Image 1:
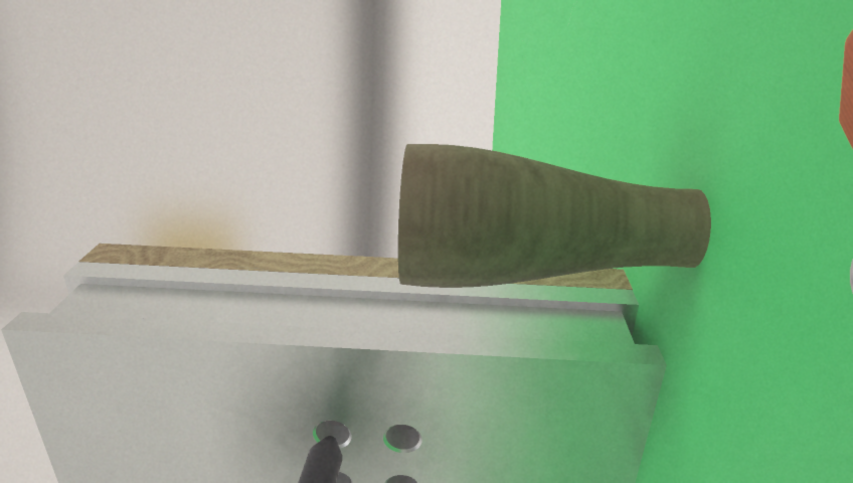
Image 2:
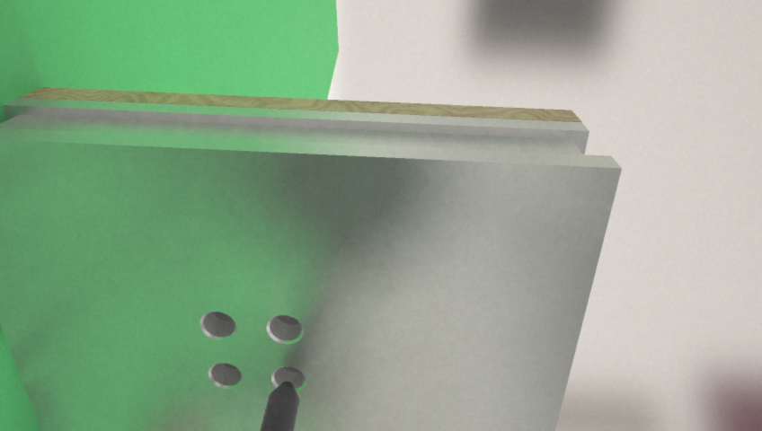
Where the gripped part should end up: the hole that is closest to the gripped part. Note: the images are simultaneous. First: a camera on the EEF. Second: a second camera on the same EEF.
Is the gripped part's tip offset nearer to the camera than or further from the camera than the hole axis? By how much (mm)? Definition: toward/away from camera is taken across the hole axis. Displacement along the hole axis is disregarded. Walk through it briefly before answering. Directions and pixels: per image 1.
Image 1: tip at (330, 440), hole at (332, 434)
Image 2: tip at (287, 385), hole at (288, 379)
Let g be the gap along the axis, d the offset away from image 1's camera, and s the offset to the right in image 1
s ≈ 0.0 mm
In image 1 it looks 1.2 mm out along the axis: 0.73 g + 0.68 d = 1.2
In image 2 it looks 1.3 mm out along the axis: 0.72 g - 0.69 d + 0.02 s = 1.3
Solving: g = 1.7 mm, d = -0.1 mm
Answer: Nearer, 0.1 mm
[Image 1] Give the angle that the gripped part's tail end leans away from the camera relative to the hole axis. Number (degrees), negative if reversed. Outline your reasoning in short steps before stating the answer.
Tip at (330, 440)
10 mm back along its center line: (318, 478)
If it were straight, that would be at (320, 479)
The difference has a component of 0.4 px nearer to the camera
At about 3.57 px/mm, that's 0.4 / 3.57 = 0.1 mm
Its tail end leans asin(0.1 / 10) = 1° that way, so its tip points further from the camera
Answer: -1
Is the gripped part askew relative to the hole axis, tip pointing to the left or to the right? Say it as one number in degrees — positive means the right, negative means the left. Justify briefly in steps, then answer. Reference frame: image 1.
Tip at (330, 440)
10 mm back along its center line: (318, 478)
If it were straight, that would be at (320, 479)
The difference has a component of 2.1 px to the left
At about 5.2 px/mm, that's 2.1 / 5.2 = 0.4 mm
Its tail end leans asin(0.4 / 10) = 2° that way, so its tip points to the right
Answer: 2
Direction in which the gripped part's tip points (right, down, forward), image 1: [0.08, -0.45, 0.89]
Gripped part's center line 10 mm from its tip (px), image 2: (279, 420)
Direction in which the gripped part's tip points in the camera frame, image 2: [0.01, -0.49, 0.87]
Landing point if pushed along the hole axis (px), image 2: (288, 380)
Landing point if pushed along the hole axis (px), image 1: (332, 434)
